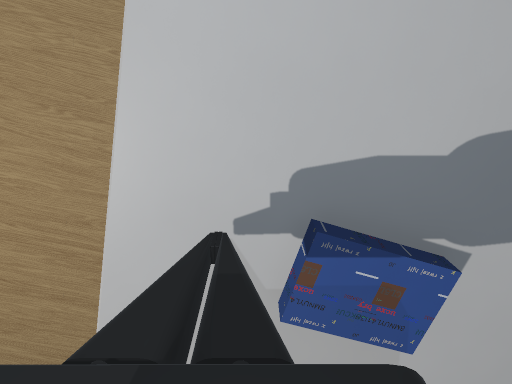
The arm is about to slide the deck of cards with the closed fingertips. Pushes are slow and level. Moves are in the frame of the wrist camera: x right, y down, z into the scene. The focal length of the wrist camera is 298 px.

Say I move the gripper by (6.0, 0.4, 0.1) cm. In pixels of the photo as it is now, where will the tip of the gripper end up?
(325, 246)

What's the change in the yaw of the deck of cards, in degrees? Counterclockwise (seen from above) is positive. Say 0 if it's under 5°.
-10
